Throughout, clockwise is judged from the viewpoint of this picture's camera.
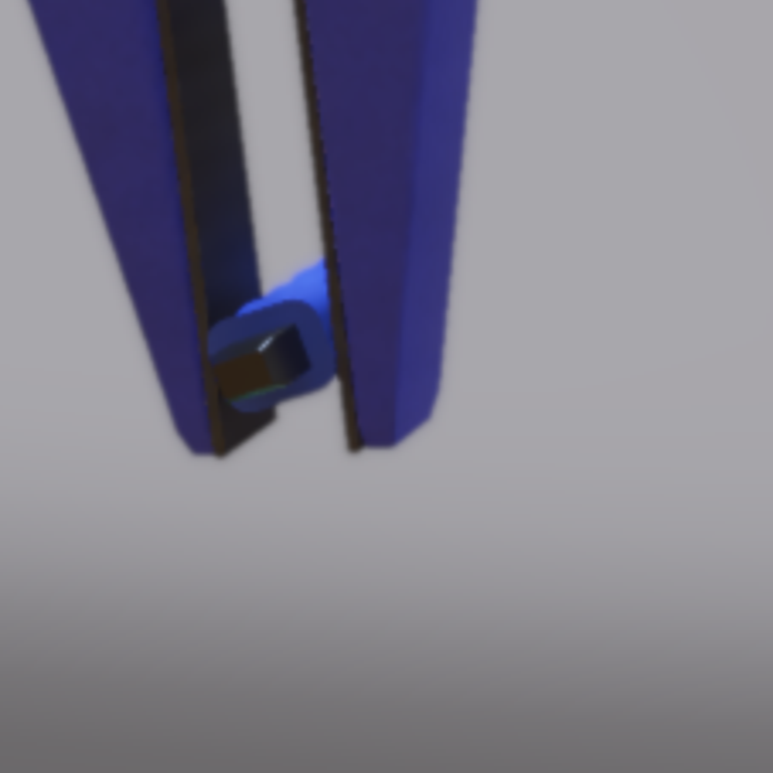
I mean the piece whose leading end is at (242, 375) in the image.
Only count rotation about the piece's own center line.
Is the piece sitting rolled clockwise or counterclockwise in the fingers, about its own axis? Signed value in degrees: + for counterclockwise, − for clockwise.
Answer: 14.0
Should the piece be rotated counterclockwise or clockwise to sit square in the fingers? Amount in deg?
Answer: clockwise, 14.0°
